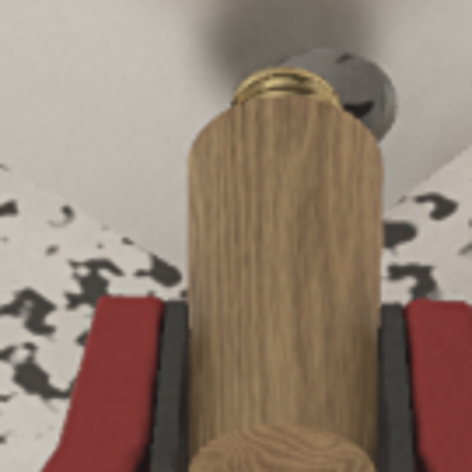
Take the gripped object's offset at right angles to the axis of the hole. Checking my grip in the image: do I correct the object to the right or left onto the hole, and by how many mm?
Right, 5 mm
